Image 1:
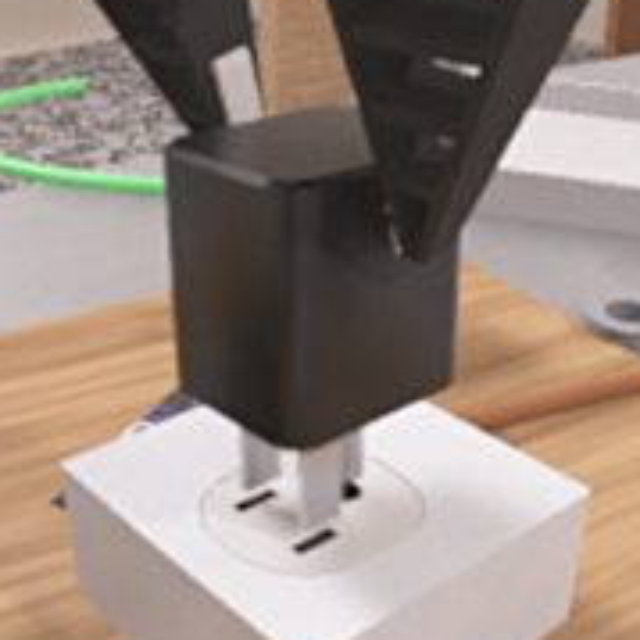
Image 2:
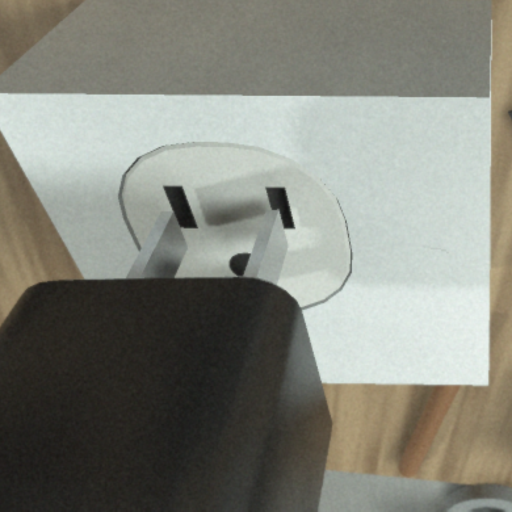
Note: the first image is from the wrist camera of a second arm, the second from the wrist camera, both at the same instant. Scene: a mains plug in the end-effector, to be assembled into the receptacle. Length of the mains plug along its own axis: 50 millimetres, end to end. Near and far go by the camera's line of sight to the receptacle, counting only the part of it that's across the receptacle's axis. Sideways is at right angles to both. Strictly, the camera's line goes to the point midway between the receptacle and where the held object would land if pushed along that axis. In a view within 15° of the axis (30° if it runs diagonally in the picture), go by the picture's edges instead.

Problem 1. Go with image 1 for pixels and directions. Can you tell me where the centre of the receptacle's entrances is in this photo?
(312, 506)
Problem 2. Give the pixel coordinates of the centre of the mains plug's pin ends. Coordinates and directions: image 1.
(318, 490)
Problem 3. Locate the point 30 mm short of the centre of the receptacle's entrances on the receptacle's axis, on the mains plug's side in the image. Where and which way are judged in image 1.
(314, 314)
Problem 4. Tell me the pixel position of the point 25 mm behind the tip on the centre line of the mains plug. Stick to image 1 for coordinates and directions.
(315, 328)
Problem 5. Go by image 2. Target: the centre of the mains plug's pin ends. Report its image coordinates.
(236, 255)
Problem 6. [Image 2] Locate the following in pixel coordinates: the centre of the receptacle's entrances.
(240, 236)
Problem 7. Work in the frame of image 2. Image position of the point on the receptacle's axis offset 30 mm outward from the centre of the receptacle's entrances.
(143, 461)
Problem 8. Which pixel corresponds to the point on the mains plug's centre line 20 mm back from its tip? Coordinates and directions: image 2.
(185, 394)
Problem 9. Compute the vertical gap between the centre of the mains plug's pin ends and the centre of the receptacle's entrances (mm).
2.3
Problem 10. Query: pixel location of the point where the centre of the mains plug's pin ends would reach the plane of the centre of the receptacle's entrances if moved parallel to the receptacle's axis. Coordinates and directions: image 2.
(242, 242)
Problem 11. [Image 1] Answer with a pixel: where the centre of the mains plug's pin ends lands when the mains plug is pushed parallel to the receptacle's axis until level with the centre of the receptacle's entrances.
(317, 503)
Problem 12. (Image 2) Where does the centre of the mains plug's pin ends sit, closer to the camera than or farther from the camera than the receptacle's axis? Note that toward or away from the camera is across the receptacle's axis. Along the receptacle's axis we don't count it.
Farther
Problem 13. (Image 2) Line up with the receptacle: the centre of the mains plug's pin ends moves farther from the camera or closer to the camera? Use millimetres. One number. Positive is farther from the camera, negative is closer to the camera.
-0.9
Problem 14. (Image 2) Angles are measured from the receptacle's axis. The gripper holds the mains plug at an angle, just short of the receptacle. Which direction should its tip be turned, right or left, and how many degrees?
Right, 2 degrees
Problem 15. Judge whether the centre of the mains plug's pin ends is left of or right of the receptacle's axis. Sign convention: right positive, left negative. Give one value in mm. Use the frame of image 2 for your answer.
0.5
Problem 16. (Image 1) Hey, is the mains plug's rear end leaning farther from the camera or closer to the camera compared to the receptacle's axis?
Farther
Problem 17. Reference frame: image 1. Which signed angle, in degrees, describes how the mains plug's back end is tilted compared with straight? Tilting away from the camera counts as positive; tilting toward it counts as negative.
+2°
